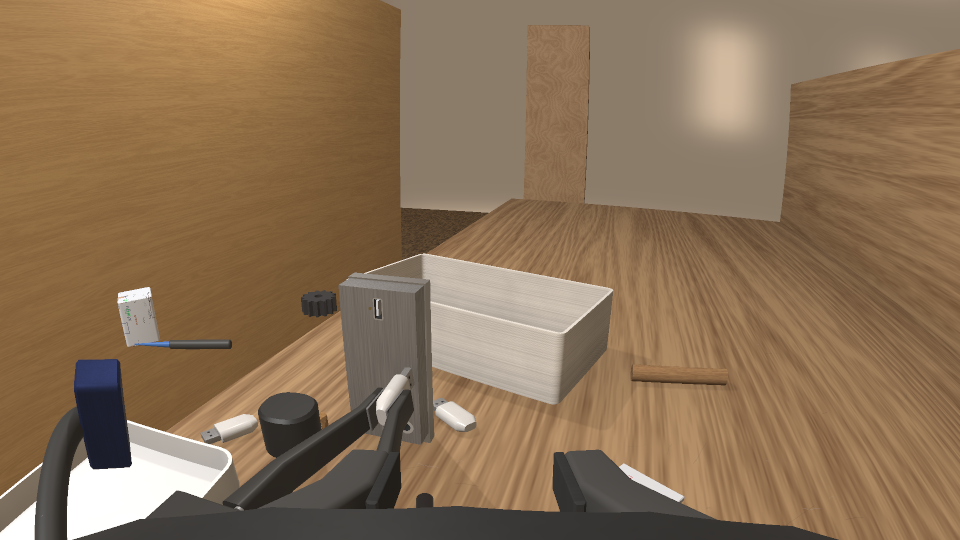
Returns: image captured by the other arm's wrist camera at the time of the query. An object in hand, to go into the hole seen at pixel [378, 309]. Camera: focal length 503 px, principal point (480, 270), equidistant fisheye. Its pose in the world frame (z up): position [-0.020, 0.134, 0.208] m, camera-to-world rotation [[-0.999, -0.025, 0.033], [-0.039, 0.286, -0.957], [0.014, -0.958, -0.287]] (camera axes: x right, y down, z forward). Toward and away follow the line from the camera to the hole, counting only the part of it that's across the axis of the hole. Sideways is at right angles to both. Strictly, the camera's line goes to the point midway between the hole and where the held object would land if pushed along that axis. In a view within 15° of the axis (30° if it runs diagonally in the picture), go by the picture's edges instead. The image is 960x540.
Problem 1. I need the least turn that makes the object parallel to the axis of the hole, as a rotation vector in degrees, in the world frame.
[5, -1, 0]
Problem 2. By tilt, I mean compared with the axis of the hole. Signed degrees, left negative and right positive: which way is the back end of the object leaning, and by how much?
+3.6°
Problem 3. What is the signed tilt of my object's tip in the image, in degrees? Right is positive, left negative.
-3.6°
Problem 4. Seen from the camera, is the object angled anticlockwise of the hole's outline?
Yes
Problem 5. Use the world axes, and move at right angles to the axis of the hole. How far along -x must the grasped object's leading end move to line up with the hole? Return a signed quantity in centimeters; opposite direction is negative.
-1.88
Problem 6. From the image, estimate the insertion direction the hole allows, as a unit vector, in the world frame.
[-0.20, -0.98, 0.00]
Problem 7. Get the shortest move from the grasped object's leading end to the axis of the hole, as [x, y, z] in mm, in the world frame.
[18.8, -3.9, 40.4]
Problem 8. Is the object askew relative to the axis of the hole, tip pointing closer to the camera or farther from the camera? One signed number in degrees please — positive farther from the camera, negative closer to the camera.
-4.1
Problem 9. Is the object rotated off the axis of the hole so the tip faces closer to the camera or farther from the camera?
closer
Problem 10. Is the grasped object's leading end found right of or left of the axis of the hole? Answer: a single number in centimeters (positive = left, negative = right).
-4.12
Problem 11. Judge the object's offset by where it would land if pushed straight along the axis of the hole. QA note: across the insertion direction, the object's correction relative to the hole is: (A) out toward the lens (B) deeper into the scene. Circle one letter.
A
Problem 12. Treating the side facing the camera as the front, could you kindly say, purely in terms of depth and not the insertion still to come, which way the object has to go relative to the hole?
Toward the front
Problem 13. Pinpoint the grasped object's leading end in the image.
(409, 375)
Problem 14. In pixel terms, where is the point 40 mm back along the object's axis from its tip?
(384, 415)
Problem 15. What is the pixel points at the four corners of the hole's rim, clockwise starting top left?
(373, 299), (381, 299), (382, 319), (374, 318)
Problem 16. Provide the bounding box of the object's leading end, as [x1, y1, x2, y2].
[404, 367, 415, 384]
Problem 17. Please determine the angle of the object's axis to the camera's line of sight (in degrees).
40.4 degrees
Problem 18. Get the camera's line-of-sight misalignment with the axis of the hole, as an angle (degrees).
32.9 degrees
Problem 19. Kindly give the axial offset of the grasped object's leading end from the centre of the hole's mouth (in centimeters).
0.16 cm
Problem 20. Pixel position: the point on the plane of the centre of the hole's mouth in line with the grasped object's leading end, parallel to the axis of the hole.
(410, 374)
